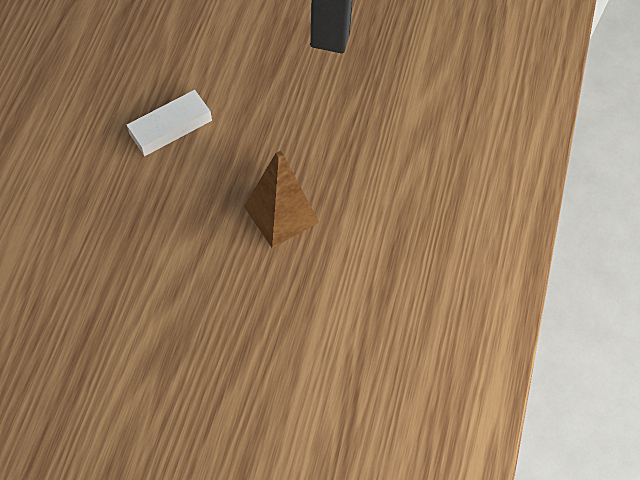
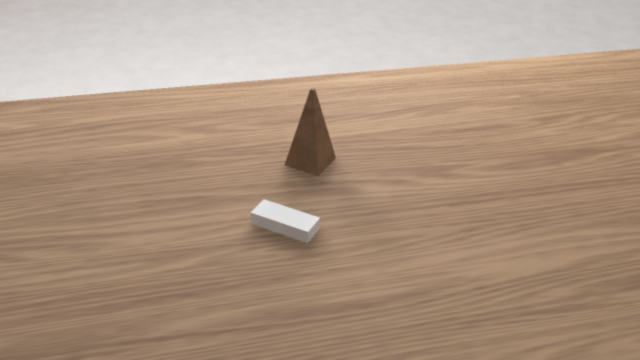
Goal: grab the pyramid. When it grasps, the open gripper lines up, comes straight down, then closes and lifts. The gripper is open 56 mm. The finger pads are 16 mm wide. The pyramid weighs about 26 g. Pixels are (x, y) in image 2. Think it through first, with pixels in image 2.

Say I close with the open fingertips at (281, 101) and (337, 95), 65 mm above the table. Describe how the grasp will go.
Way in: clear.
The fingers overlap it by 10 mm from their tips.
They meet a corner or a slope.
That's too steep for friction to hold.
Answer: It slips out as the fingers close.
